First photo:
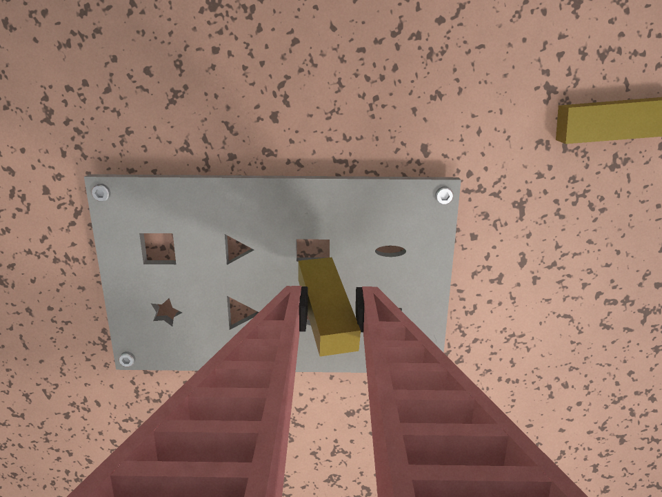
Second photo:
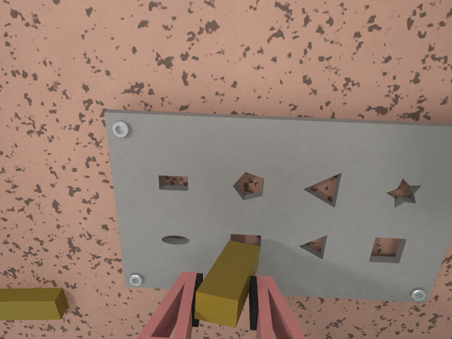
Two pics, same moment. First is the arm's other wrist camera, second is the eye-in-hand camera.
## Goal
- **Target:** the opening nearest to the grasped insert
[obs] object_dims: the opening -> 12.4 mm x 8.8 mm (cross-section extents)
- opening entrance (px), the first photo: (312, 250)
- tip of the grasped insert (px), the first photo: (314, 268)
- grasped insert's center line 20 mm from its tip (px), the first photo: (327, 305)
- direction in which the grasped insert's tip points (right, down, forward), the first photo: [-0.22, -0.56, 0.80]
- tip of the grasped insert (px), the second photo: (243, 253)
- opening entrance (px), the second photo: (245, 243)
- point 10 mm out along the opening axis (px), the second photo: (246, 260)
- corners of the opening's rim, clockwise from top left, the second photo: (230, 234), (261, 235), (260, 253), (229, 251)
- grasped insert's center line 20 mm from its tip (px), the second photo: (230, 279)
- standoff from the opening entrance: 9.9 mm
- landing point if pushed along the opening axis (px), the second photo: (243, 237)
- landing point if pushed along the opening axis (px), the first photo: (315, 258)

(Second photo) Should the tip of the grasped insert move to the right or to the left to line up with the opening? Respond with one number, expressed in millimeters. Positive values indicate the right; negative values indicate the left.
+0.9

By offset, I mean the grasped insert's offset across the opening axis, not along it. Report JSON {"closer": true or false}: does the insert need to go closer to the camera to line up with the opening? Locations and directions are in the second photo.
{"closer": false}

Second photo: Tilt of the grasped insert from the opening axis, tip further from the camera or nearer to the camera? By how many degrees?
15 deg further

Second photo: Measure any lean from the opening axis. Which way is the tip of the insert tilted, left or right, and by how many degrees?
Right, 12 degrees

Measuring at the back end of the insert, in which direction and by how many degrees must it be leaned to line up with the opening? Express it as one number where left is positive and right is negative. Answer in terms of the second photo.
-12°

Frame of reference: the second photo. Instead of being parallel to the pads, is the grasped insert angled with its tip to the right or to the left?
right

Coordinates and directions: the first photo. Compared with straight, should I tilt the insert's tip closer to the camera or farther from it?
Farther from the camera.

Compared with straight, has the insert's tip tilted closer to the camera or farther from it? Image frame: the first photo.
Closer to the camera.
